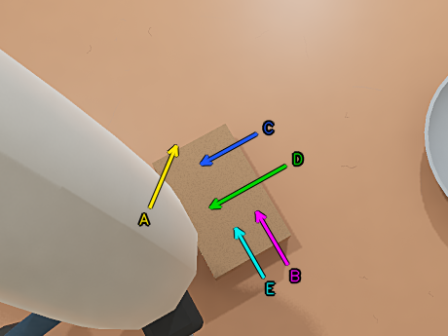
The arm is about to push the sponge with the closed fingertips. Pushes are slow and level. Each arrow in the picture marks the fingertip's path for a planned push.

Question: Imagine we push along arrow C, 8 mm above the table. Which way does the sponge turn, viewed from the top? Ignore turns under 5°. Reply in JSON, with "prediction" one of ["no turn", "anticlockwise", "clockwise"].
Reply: {"prediction": "anticlockwise"}
